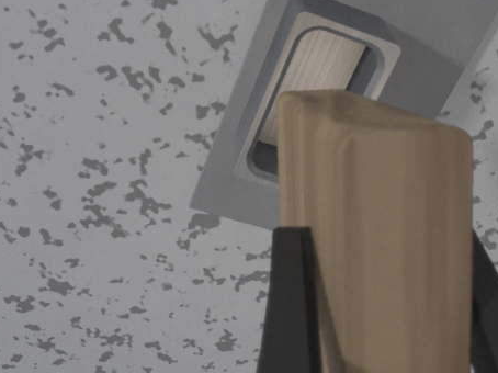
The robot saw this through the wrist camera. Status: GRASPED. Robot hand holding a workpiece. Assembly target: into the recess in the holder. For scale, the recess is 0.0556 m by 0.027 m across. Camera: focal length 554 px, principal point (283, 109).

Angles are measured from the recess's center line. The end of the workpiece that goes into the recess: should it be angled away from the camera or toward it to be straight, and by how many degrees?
Toward the camera, 19°

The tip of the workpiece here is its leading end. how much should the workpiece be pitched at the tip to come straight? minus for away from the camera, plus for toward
+19°

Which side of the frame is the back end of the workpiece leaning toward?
Right

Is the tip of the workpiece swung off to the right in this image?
No.

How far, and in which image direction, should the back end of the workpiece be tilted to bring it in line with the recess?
9° to the left

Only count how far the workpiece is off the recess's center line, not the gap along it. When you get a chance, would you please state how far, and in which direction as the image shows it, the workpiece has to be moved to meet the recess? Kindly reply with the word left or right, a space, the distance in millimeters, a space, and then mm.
right 3 mm

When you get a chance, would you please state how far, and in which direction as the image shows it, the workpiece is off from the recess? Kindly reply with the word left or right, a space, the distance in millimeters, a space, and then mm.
left 3 mm

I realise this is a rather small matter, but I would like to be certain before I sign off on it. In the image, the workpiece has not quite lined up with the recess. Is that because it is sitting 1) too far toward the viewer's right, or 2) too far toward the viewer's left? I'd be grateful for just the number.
2

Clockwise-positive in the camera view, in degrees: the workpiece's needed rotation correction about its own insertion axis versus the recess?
21°

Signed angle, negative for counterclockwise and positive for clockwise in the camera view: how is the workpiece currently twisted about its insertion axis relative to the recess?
-21°

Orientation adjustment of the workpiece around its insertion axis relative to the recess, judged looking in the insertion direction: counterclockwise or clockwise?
clockwise
